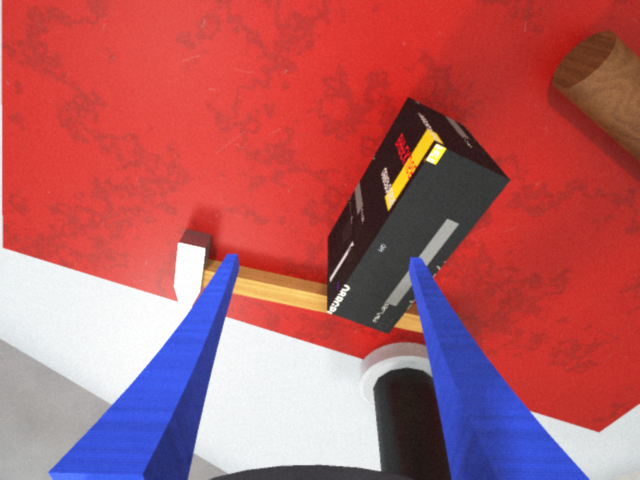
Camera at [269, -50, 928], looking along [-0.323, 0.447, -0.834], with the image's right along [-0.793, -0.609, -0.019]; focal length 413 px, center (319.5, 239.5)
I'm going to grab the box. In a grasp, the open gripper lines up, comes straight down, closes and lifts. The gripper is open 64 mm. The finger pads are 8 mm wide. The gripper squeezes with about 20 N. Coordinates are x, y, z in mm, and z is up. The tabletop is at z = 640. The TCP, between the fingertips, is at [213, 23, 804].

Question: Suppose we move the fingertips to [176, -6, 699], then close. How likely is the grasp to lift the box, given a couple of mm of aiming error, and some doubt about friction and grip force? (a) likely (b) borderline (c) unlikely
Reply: c

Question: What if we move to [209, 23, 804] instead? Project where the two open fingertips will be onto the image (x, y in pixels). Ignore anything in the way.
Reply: [247, 266] and [417, 270]

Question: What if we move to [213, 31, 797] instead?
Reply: [232, 261] and [393, 264]

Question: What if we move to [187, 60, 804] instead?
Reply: [246, 344] and [393, 347]

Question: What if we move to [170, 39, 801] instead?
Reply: [306, 330] and [454, 333]

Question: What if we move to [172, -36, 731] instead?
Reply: [400, 138] and [532, 140]

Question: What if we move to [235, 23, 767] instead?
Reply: [211, 184] and [359, 187]

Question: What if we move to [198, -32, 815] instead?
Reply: [371, 192] and [584, 196]
